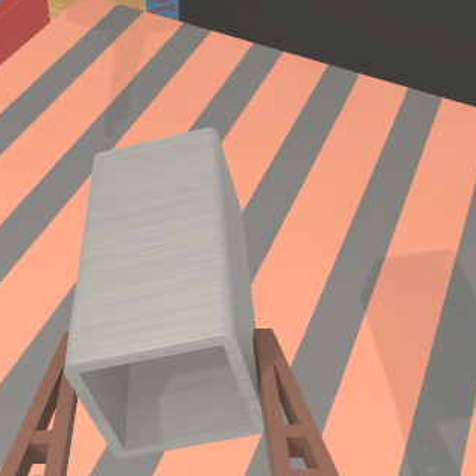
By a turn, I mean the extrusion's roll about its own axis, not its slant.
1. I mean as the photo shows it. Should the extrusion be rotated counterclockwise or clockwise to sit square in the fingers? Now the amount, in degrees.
Clockwise, 15.6°

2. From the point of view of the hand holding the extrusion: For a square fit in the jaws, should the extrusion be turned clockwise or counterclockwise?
Clockwise

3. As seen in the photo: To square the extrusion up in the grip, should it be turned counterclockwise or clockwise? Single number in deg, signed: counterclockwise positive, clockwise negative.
-15.6

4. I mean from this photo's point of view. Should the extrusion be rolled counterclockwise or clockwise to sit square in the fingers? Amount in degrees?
Clockwise, 15.6°
